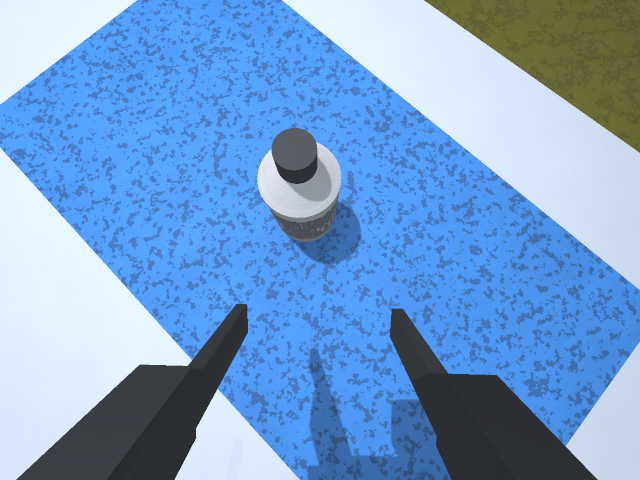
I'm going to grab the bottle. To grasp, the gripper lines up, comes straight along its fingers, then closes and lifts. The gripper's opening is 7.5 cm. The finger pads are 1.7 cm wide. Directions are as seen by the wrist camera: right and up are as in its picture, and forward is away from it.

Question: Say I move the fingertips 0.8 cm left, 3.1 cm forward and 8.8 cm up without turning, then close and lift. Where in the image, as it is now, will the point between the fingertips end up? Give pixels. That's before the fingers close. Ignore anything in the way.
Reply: (307, 168)

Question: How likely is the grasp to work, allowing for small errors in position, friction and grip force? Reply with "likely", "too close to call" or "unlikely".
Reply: likely
